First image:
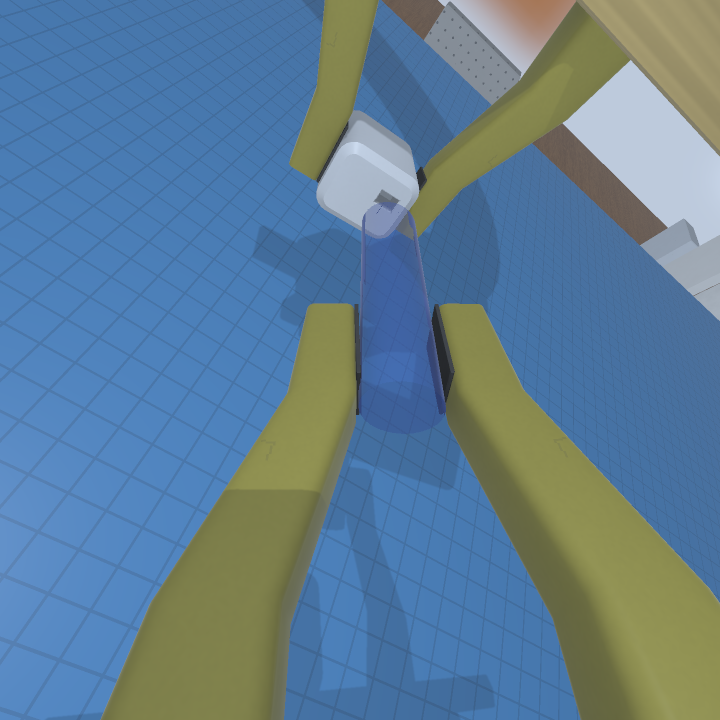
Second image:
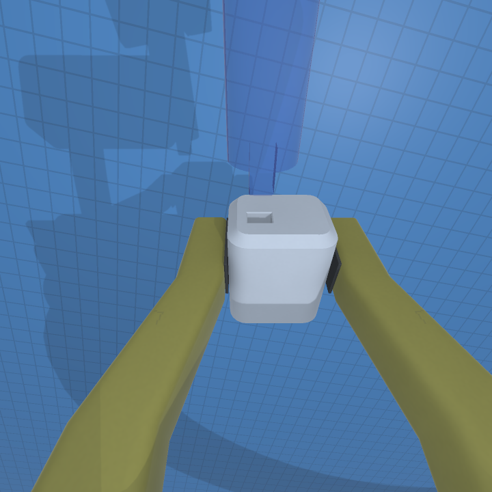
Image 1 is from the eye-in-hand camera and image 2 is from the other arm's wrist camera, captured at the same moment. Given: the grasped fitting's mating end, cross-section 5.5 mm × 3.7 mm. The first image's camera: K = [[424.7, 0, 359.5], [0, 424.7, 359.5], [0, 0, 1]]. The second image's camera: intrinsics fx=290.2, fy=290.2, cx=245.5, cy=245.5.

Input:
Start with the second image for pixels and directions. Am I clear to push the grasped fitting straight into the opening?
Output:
Yes. It's lined up and straight, so slide it straight in.

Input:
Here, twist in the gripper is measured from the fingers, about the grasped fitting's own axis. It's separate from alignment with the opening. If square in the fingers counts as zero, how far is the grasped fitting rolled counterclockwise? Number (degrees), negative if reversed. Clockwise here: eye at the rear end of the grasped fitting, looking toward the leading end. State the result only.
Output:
-31
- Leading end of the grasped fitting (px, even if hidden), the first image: (387, 212)
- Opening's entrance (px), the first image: (386, 201)
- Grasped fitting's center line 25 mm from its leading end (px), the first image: (391, 261)
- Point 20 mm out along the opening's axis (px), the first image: (389, 236)
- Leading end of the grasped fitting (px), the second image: (260, 191)
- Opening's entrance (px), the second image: (259, 217)
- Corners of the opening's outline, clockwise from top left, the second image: (247, 212), (271, 212), (272, 222), (247, 222)
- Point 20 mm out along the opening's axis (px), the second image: (264, 134)
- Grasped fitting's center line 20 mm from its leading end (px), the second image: (265, 95)
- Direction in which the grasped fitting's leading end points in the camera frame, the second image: [-0.01, 0.75, 0.66]
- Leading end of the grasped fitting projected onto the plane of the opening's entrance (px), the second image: (259, 217)
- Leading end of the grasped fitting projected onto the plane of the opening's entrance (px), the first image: (386, 201)
